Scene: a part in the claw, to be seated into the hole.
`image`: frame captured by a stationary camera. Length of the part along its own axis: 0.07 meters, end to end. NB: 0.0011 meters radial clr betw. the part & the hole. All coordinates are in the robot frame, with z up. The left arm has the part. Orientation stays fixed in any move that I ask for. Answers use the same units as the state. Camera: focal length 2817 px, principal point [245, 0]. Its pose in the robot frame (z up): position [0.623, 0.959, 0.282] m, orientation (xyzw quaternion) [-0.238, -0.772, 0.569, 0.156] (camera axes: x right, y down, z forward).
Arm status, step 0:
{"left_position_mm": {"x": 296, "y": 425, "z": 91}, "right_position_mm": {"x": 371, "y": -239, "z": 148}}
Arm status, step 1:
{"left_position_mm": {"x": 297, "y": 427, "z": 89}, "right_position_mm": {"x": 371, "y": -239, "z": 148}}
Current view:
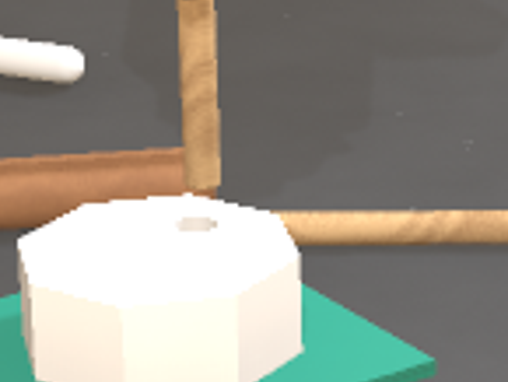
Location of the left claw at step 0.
{"x": 296, "y": 425, "z": 91}
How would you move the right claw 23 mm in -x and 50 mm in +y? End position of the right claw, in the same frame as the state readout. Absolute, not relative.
{"x": 348, "y": -189, "z": 148}
